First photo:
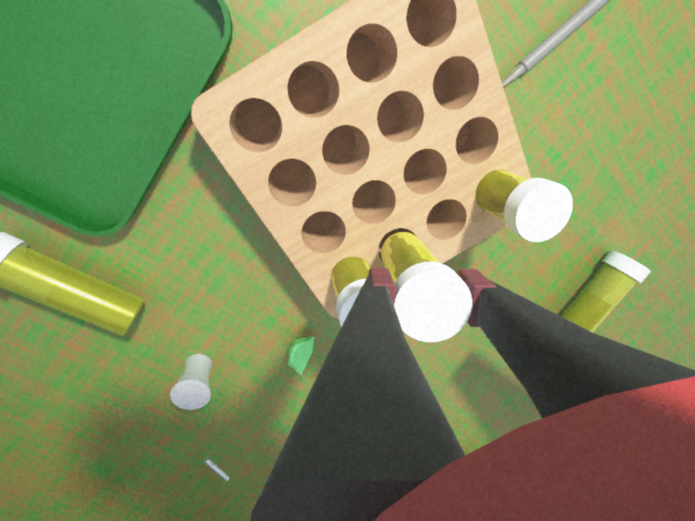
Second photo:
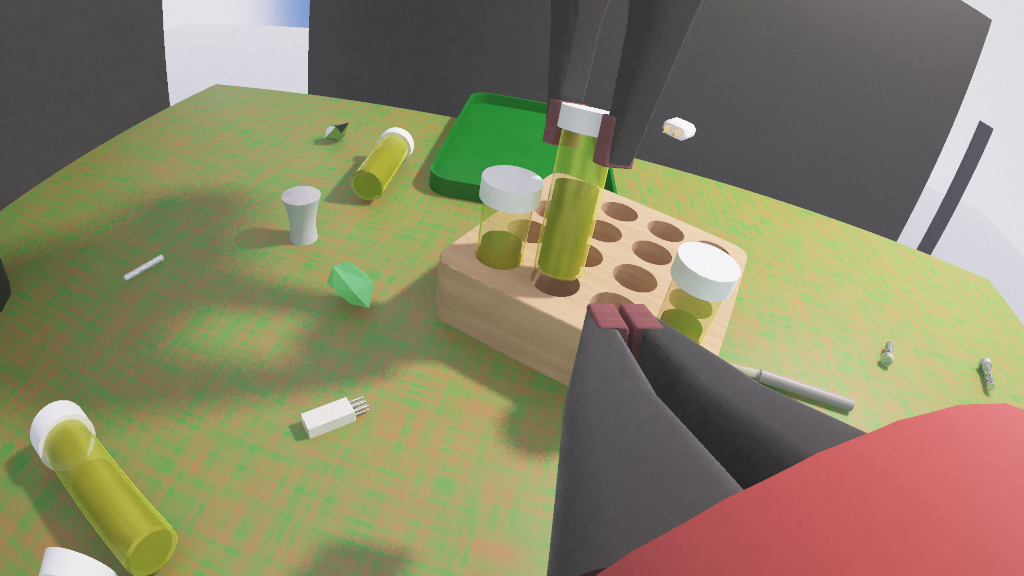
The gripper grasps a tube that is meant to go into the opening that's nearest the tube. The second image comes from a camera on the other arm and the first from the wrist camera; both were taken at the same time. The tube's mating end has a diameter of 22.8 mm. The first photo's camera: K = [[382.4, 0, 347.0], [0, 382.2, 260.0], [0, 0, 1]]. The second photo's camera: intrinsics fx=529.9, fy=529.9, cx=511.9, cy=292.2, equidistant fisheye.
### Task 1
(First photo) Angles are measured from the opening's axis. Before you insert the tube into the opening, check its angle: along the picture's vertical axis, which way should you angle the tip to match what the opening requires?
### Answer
Up

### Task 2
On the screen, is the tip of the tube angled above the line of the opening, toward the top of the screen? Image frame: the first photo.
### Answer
No

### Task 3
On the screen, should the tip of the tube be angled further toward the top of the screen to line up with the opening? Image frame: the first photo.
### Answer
Yes

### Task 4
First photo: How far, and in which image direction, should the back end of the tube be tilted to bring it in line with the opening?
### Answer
9.9° to the right
